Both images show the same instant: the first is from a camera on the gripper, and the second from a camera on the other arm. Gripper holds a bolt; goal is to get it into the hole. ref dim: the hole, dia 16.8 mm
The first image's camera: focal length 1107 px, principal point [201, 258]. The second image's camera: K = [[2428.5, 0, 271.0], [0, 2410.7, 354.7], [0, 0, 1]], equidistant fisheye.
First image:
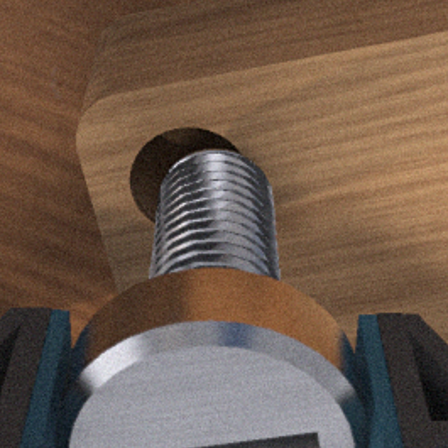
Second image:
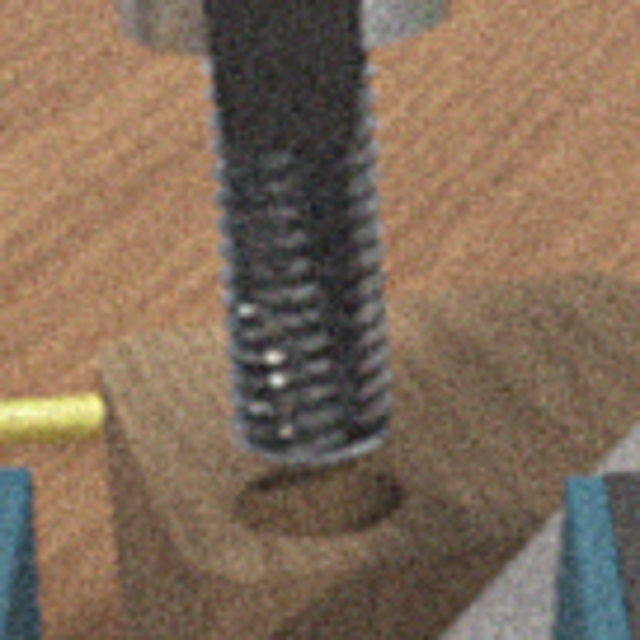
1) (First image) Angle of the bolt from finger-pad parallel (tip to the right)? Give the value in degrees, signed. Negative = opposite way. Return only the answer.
0
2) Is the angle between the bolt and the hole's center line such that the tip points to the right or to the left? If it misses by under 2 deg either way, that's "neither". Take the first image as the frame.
neither
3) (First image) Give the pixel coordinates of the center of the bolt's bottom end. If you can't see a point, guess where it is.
[215, 198]
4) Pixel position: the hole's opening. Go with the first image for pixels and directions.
[189, 182]
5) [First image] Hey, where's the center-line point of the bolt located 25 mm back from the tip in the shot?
[214, 299]
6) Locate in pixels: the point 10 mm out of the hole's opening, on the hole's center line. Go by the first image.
[188, 216]
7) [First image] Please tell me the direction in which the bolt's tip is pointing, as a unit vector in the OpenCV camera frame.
[0.02, -0.52, 0.85]
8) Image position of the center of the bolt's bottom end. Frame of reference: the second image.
[312, 435]
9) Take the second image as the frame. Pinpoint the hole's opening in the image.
[319, 499]
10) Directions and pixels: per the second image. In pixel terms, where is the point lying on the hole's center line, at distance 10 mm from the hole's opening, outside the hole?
[313, 404]
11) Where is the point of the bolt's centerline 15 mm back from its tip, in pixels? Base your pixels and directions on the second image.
[303, 291]
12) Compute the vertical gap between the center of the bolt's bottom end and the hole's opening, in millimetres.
5
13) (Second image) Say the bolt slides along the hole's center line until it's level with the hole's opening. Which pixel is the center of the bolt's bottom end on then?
[316, 483]
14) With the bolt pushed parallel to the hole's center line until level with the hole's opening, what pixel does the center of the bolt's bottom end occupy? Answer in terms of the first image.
[215, 180]
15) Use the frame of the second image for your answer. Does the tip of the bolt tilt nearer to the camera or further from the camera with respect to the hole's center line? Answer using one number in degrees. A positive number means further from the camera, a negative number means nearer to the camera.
1
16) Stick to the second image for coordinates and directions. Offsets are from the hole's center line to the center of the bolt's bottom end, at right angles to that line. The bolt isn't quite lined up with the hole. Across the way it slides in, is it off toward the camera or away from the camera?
away
